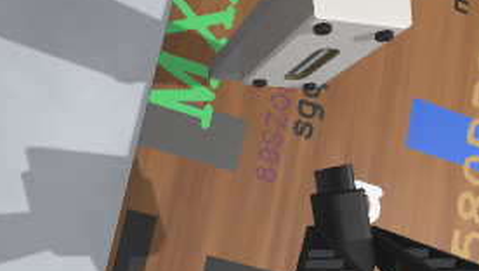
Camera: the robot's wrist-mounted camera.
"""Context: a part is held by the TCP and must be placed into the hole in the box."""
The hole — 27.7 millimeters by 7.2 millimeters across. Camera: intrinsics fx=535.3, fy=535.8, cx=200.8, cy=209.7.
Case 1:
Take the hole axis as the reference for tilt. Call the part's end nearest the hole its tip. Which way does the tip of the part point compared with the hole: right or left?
Left
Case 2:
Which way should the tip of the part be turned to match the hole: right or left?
Right
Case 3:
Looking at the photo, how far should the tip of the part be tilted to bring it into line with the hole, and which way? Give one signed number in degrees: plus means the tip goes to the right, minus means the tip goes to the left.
6°
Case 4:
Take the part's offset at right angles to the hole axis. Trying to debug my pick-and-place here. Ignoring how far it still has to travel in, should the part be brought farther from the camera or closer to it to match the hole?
Farther
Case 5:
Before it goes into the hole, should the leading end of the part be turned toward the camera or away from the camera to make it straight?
away
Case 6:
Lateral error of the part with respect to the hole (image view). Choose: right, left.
Right
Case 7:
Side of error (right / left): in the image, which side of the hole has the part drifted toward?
Right
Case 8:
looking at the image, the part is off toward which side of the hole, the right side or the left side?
the right side
